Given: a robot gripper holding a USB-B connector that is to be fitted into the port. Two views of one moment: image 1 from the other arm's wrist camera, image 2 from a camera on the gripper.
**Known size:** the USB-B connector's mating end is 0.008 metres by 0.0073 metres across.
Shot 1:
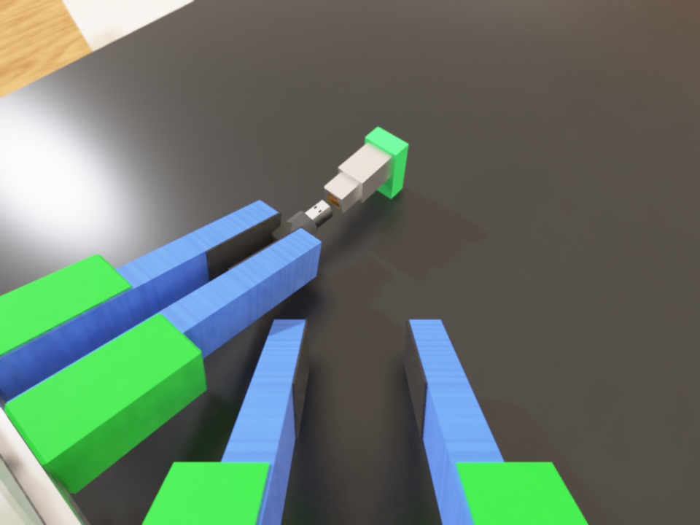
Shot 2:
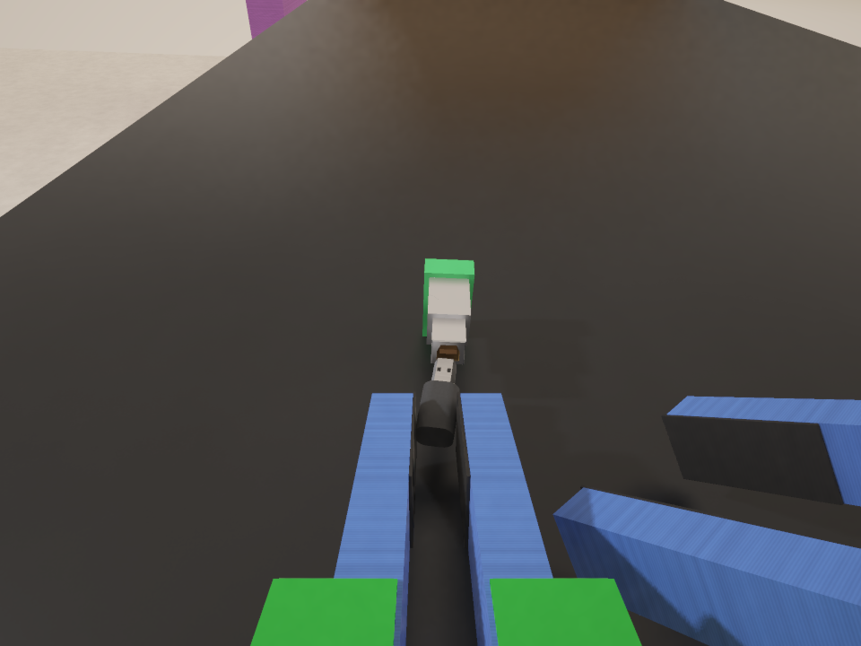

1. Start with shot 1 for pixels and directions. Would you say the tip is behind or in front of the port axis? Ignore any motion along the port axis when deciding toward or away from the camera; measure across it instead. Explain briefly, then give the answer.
Shot 1: tip at (327, 207), port at (333, 200)
Shot 2: tip at (445, 365), port at (448, 353)
Let g be the gap along the axis, d the offset away from shot 1's camera, and s the offset downward in shot 1
s ≈ 0.4 mm
In shot 1 it looks 4.6 mm out along the axis: 0.9 g + 0.44 d = 4.6
In shot 2 it looks -0.9 mm across the axis (right is positive): -0.56 d + 0.83 s = -0.9
Solving: g = 4.0 mm, d = 2.2 mm
So: Behind

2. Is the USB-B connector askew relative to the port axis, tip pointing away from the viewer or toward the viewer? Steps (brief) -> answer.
Tip at (327, 207)
10 mm back along its center line: (312, 218)
If it were straight, that would be at (313, 219)
The difference has a component of 0.8 px away from the viewer
At about 0.75 px/mm, that's 0.8 / 0.75 = 1.1 mm
Its tail end leans asin(1.1 / 10) = 6° that way, so its tip points toward the viewer
So: Toward
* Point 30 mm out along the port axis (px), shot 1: (291, 237)
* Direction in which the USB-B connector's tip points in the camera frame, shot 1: [0.74, -0.62, 0.28]
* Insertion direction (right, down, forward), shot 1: [0.66, -0.65, 0.37]
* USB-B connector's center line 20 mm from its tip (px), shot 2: (438, 408)
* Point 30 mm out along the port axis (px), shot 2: (448, 416)
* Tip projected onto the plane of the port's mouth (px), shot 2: (445, 357)
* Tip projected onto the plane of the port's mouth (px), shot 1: (332, 202)
